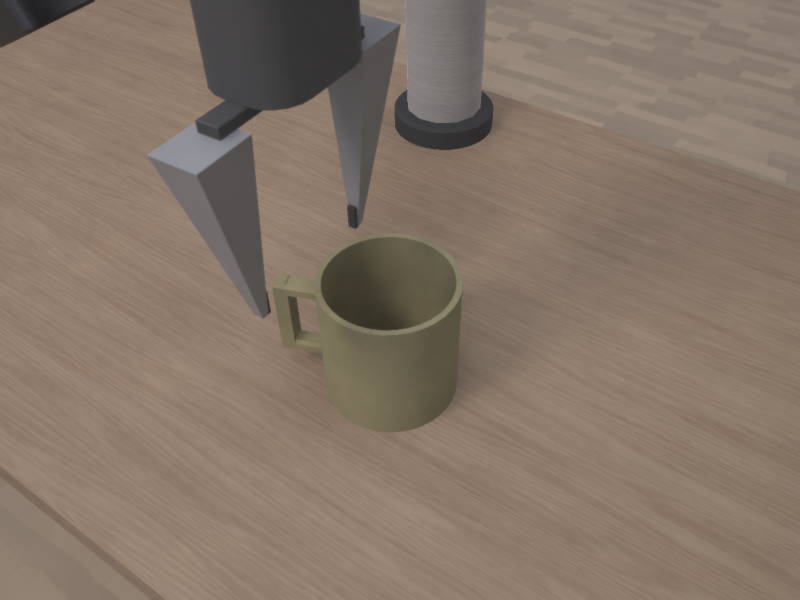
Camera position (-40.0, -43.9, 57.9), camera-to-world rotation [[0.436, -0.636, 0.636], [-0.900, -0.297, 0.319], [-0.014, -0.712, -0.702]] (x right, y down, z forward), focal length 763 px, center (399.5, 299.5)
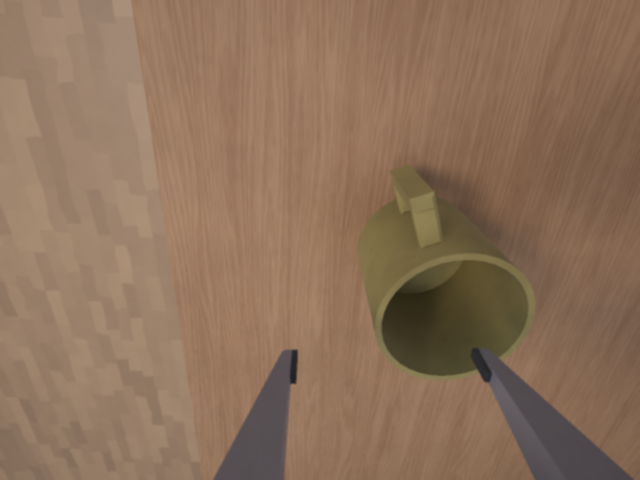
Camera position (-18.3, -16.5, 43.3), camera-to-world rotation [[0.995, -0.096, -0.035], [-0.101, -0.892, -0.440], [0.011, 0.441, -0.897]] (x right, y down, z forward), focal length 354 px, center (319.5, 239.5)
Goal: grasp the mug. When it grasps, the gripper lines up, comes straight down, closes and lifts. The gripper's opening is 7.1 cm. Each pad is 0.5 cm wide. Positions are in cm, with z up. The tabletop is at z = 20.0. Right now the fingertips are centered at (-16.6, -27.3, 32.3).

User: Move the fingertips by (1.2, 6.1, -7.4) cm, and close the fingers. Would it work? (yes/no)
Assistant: no
